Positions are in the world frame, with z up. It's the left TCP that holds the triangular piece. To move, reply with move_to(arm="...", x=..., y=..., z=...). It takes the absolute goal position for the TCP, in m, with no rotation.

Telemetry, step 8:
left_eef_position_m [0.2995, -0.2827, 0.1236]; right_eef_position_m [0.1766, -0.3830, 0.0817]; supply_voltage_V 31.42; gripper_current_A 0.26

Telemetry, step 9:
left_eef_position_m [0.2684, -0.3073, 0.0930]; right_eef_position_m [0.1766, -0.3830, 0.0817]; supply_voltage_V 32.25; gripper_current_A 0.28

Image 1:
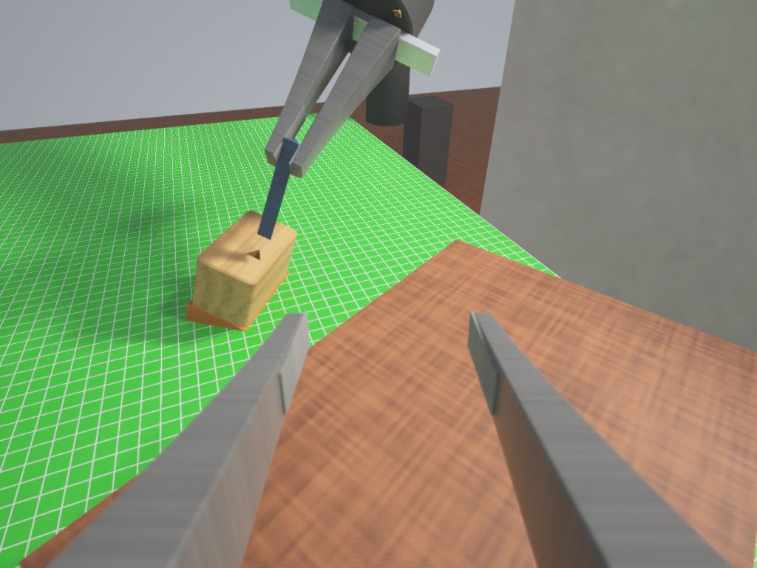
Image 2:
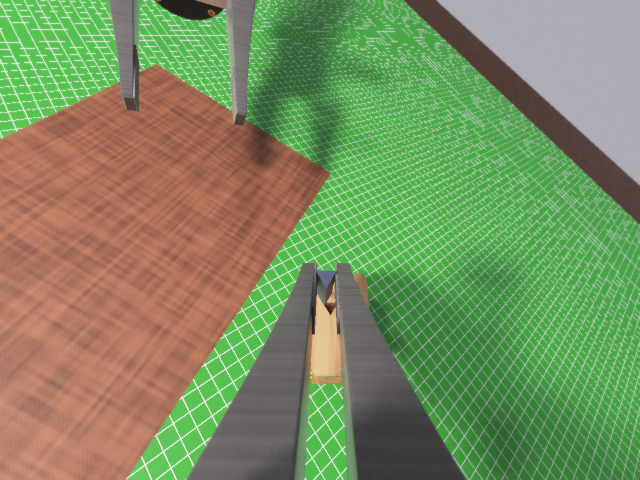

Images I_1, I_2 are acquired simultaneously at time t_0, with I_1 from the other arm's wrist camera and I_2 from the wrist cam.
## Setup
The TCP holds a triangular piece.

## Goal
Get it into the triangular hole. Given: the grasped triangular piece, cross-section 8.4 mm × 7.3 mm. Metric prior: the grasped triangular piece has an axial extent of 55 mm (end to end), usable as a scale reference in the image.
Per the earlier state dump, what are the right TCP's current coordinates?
[0.1766, -0.3830, 0.0817]

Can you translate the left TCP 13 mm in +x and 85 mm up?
move_to(arm="left", x=0.2814, y=-0.3073, z=0.1780)
